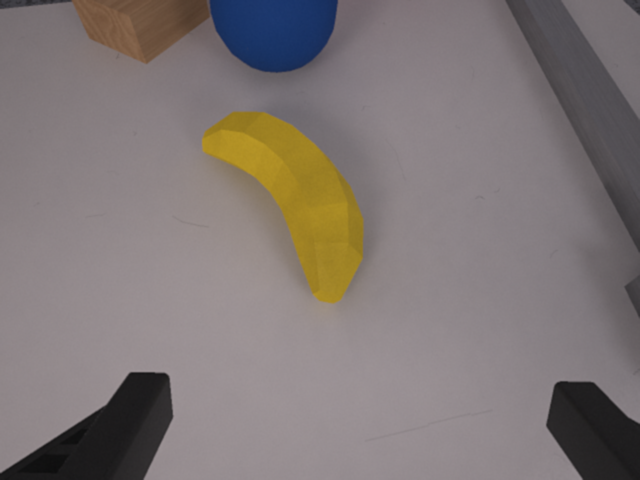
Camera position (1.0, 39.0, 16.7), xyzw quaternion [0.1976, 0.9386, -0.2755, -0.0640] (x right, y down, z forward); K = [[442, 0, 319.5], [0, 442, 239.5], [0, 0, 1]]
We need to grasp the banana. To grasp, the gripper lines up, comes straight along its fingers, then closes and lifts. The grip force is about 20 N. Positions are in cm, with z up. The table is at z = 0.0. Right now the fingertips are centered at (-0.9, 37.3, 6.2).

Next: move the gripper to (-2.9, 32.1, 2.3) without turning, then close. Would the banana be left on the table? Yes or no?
Yes

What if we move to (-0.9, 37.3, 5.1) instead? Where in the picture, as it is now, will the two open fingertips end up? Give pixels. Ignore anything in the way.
(185, 409) and (530, 417)

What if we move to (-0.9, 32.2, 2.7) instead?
(164, 285) and (409, 291)
